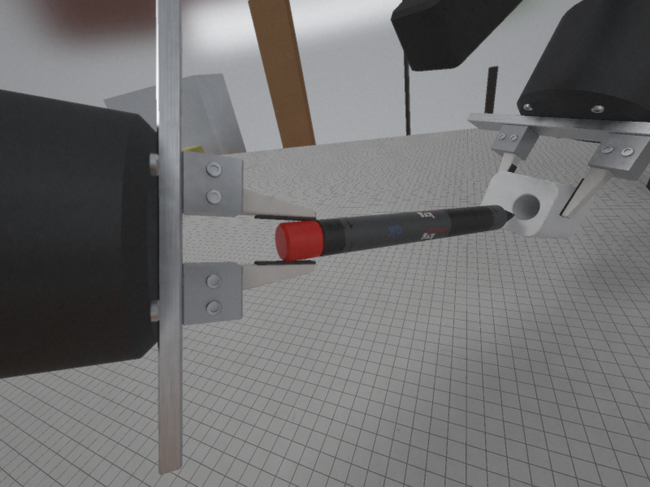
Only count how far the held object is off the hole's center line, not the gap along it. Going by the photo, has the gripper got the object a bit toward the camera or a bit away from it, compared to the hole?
A bit away from the camera, 5 mm.
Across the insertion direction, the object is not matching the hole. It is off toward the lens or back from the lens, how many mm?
Back from the lens, 5 mm.
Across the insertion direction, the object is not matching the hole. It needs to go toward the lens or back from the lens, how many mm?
Toward the lens, 5 mm.
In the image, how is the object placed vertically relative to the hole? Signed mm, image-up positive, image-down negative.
-5 mm
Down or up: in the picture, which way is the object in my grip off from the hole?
down
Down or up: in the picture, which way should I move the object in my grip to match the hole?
up
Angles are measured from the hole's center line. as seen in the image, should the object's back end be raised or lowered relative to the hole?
it should be raised.
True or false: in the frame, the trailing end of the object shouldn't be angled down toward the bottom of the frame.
True
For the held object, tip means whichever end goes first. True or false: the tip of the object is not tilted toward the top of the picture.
False
